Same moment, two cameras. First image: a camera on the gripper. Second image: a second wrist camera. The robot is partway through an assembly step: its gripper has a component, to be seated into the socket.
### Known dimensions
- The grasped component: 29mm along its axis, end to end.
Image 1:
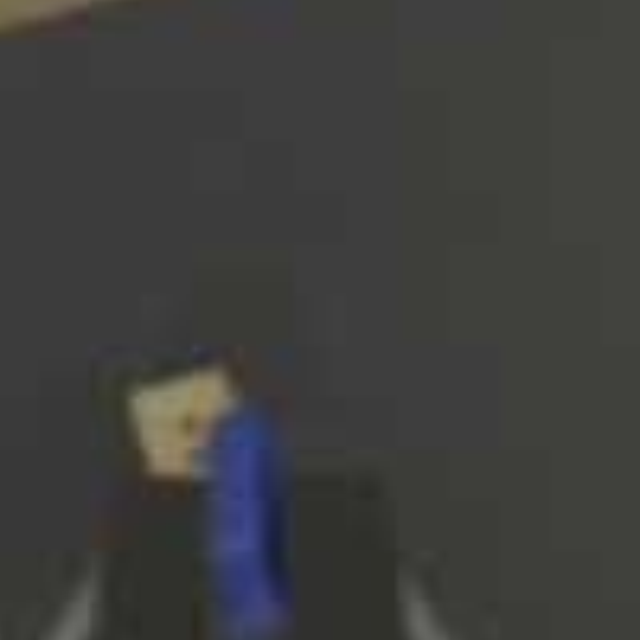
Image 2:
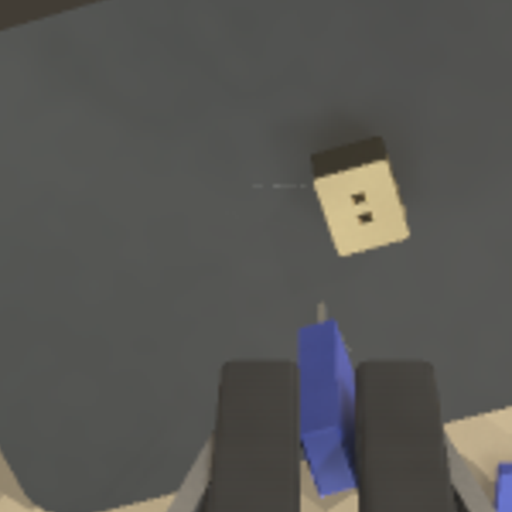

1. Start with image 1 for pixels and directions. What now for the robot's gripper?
Tilt the component's back end 4° left and 15° up in the image, pivoting on its leading end. Move the component 4.6 mm left and 5.1 mm down in the image. Then slide it straight in.
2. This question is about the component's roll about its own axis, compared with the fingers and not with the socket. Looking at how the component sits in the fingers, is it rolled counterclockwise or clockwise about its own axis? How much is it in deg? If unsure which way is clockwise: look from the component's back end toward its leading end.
Hard to tell from this view: somewhere between 4° counterclockwise and 34° counterclockwise. A closer look or another angle would help.
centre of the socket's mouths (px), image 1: (192, 443)
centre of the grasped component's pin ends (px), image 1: (241, 402)
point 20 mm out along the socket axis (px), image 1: (169, 492)
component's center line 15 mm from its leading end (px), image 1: (243, 490)
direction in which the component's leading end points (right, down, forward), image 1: [0.01, -0.42, 0.91]
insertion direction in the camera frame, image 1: [0.08, -0.18, 0.98]
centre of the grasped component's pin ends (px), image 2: (325, 318)
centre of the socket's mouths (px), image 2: (362, 209)
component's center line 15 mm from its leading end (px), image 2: (327, 387)
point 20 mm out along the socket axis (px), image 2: (383, 335)
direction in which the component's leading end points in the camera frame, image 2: [0.01, -0.42, 0.91]
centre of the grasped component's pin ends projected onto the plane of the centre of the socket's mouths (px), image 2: (316, 251)
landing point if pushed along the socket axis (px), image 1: (250, 380)
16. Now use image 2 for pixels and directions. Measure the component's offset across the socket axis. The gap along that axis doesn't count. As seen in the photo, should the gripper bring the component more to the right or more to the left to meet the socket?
It should bring it more to the right.
